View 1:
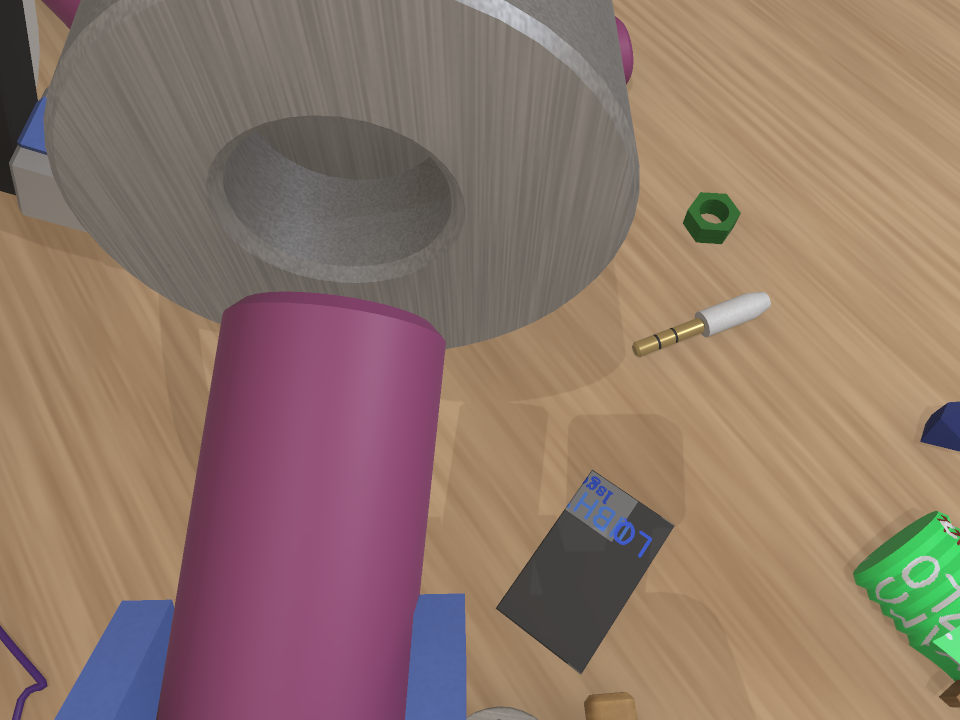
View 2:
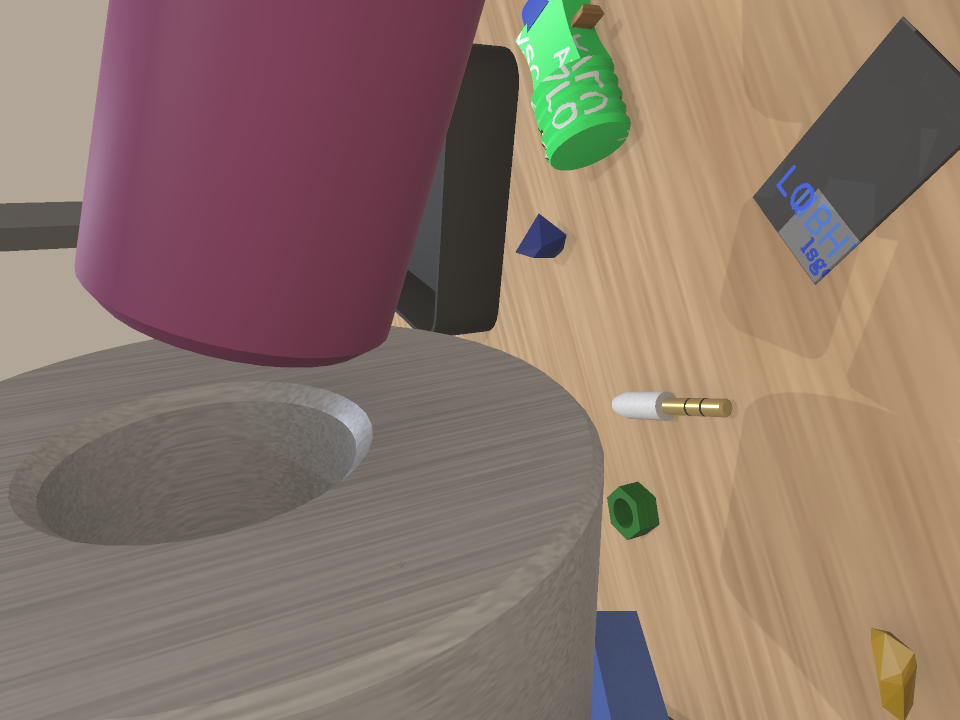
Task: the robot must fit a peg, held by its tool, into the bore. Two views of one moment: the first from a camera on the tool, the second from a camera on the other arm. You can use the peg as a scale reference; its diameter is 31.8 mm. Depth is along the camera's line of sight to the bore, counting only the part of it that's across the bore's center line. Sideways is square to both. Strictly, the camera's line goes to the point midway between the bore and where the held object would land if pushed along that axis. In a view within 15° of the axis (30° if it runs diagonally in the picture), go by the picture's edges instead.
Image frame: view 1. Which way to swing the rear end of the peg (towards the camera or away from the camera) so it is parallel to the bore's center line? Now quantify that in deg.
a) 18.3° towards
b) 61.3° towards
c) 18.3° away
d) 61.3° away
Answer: a
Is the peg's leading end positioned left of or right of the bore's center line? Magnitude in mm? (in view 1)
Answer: Right, 1.3 mm
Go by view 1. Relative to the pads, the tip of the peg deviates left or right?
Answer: Right
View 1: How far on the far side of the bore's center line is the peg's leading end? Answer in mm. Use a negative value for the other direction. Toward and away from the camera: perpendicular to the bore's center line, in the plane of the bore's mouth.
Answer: +5.7
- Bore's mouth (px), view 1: [339, 212]
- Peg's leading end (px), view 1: [339, 319]
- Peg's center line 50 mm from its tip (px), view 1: [290, 682]
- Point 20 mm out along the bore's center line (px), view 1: [328, 329]
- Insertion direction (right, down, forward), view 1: [-0.02, -0.89, 0.46]
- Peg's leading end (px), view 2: [240, 310]
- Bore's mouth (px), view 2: [204, 445]
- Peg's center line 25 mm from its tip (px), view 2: [291, 71]
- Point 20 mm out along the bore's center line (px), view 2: [174, 270]
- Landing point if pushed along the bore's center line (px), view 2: [257, 434]
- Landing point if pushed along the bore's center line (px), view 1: [345, 236]
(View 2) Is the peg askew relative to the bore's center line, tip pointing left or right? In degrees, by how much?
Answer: Left, 17.6°
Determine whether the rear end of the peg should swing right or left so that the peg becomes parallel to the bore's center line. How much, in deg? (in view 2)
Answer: Left, 17.6°
